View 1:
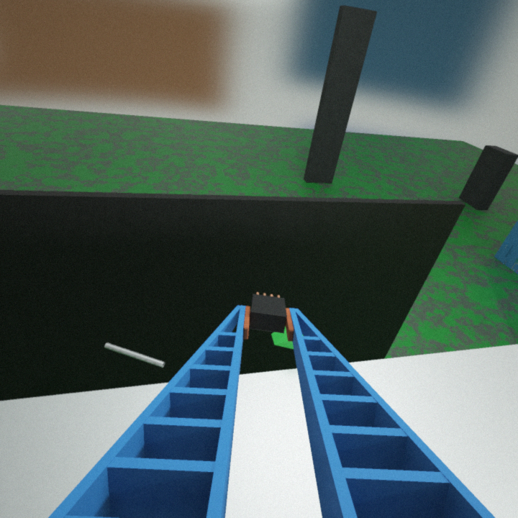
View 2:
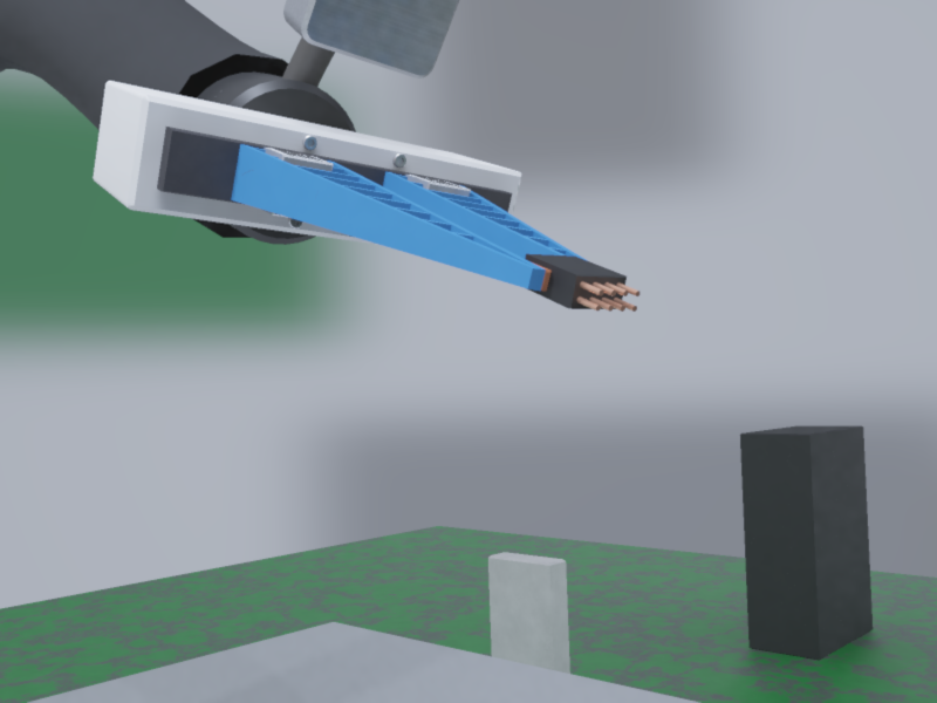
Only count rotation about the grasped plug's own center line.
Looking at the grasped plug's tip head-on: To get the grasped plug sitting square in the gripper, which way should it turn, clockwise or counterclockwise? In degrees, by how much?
clockwise, 5°
